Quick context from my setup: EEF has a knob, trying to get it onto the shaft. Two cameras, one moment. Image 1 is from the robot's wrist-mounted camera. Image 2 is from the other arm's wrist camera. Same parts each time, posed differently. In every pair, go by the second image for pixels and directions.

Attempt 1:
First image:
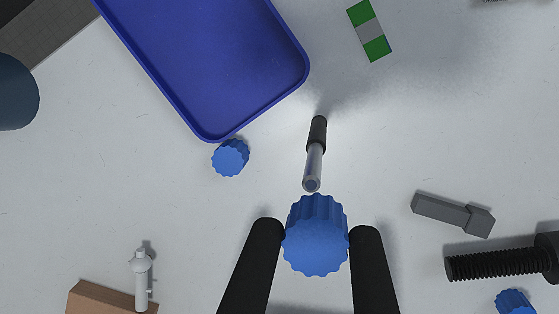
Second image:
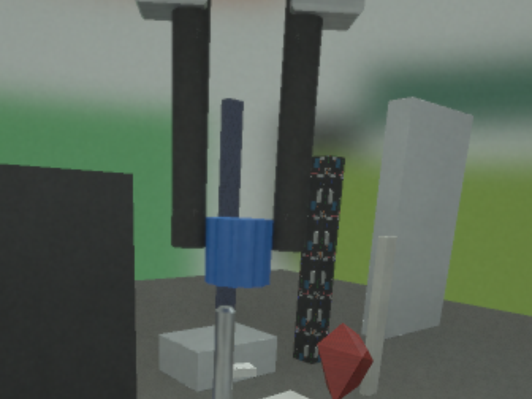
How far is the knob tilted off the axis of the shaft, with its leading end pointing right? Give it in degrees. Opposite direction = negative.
0
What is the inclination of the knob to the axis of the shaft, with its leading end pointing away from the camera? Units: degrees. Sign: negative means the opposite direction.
0
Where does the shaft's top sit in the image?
[225, 307]
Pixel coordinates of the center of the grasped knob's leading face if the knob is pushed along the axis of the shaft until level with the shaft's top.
[235, 313]

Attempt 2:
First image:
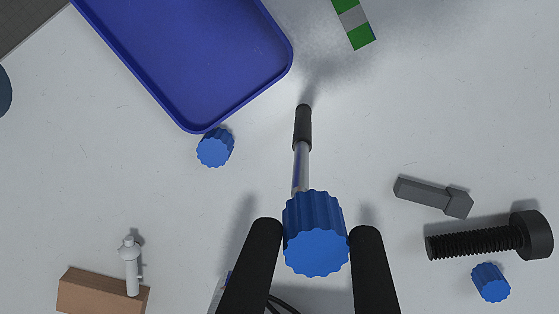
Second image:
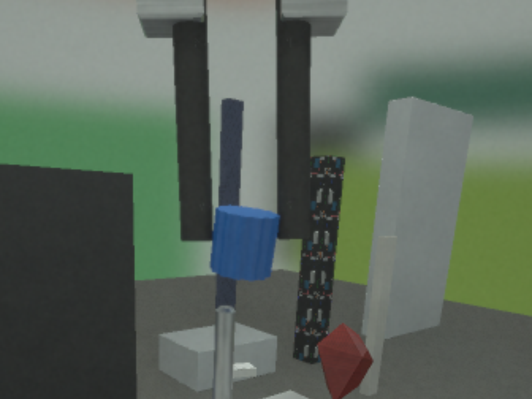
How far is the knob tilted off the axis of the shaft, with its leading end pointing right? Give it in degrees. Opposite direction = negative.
-5
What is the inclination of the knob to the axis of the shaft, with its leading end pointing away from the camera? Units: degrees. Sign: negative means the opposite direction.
8
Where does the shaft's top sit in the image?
[225, 307]
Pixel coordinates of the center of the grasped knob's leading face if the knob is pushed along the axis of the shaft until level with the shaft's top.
[238, 307]

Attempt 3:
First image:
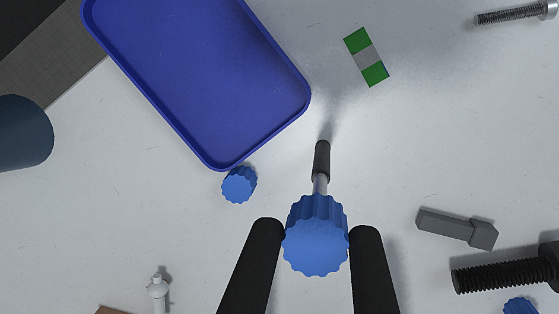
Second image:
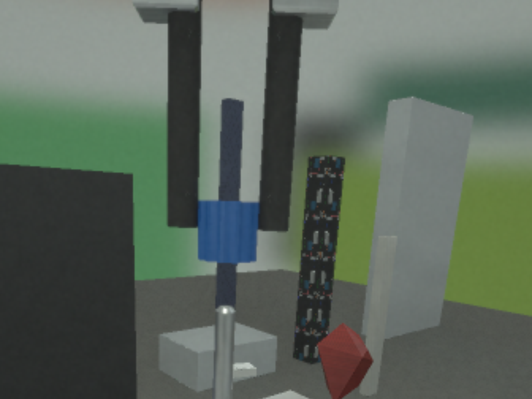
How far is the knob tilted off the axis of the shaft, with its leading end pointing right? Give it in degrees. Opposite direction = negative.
0
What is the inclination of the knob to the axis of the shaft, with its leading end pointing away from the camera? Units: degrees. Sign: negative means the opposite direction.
0
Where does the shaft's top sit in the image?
[225, 307]
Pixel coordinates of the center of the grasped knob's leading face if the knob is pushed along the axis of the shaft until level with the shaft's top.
[225, 302]

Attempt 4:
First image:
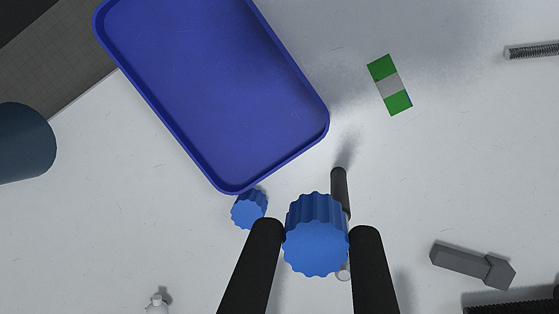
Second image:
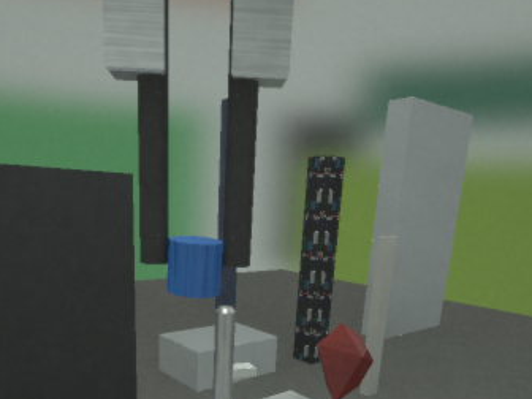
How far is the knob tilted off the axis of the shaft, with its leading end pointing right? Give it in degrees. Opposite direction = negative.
-2
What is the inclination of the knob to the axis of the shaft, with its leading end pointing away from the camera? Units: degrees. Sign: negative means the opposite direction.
4
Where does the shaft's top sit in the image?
[225, 307]
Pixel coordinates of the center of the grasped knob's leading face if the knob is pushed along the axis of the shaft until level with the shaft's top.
[193, 293]

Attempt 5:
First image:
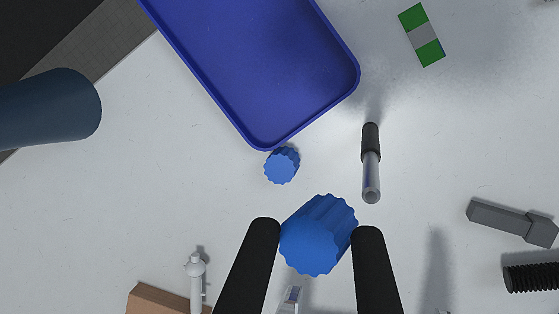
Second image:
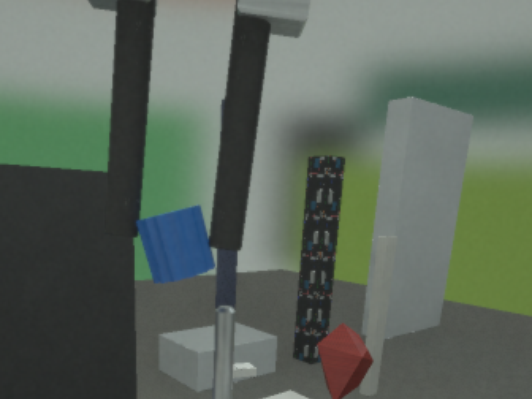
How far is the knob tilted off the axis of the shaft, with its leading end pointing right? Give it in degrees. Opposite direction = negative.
16
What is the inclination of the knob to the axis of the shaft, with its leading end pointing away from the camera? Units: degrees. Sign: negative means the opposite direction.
0
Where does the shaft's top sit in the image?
[225, 307]
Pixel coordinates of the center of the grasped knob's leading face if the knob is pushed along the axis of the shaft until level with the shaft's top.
[184, 309]
